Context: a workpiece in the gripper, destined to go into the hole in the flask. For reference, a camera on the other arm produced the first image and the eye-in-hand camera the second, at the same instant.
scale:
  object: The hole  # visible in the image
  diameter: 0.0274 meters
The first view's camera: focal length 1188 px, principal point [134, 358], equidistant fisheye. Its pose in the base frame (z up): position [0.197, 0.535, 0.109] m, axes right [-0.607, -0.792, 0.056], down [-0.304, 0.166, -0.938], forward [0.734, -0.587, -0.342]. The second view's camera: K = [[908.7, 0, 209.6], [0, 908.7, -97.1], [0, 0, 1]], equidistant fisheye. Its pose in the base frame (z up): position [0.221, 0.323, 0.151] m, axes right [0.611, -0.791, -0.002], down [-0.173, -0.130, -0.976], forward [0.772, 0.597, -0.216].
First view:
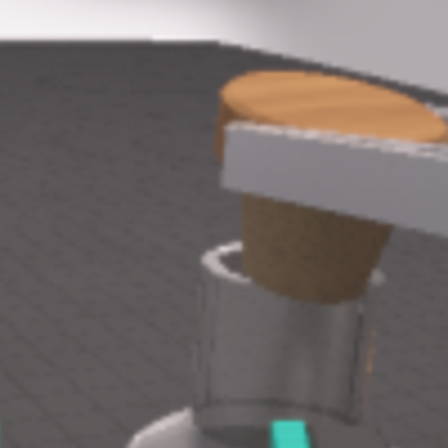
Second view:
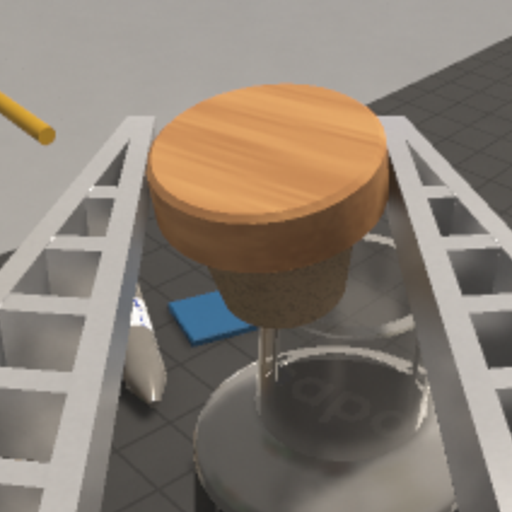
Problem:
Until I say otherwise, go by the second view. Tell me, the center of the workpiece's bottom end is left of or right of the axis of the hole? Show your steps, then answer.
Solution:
Leading end at [284, 285], hole at [353, 280]
Gap along the axis ≈ 2.0 mm
Pushed straight in, it lands at [283, 294]
Its miss has a component of 68.4 px left
Scale that way ≈ 5.71 px/mm
Offset = 68.4 / 5.71 = 12.0 mm
Answer: left

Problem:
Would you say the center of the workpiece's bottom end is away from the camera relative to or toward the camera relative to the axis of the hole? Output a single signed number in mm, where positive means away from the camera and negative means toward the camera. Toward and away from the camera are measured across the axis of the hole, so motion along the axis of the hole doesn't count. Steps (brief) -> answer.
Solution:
The second view: leading end at [284, 285], hole at [353, 280]
The first view: leading end at [304, 274], hole at [292, 265]
Let g be the gap along the axis, d the offset away from the second view's camera, and s the offset to the right in the second view
s ≈ -12.0 mm
In the second view it looks -1.8 mm out along the axis: 0.81 g + 0.59 d + 0.03 s = -1.8
In the first view it looks 2.2 mm across the axis (right is positive): -0.97 d + 0.25 s = 2.2
Solving: g = 2.1 mm, d = -5.4 mm
Answer: -5.4

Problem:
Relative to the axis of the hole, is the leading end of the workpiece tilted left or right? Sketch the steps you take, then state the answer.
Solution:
Leading end at [284, 285]
30 mm back along its center line: [264, 145]
If it were straight, that would be at [290, 133]
The difference has a component of 23.6 px left
At about 6.4 px/mm, that's 23.6 / 6.4 = 3.7 mm
Its back end leans asin(3.7 / 30) = 7° that way, so its leading end points right
Answer: right

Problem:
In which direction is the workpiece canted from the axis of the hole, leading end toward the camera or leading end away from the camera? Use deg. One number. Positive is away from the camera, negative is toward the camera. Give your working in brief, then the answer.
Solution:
Leading end at [284, 285]
30 mm back along its center line: [264, 145]
If it were straight, that would be at [290, 133]
The difference has a component of 10.8 px toward the camera
At about 2.94 px/mm, that's 10.8 / 2.94 = 3.7 mm
Its back end leans asin(3.7 / 30) = 7° that way, so its leading end points away from the camera
Answer: 7
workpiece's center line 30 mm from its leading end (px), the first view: [337, 108]
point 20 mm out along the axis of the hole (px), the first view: [303, 157]
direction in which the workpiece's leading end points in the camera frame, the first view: [-0.12, 0.86, 0.49]
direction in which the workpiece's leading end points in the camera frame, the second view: [0.14, 0.94, 0.31]
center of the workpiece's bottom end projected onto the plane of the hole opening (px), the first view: [303, 286]

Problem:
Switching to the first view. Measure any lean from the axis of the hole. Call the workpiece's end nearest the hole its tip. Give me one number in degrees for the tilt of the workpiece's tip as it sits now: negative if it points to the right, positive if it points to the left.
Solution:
+5°

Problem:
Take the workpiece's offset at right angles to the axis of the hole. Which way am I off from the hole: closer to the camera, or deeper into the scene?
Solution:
Closer to the camera.

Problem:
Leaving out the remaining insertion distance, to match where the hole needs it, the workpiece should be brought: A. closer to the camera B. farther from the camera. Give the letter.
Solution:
B
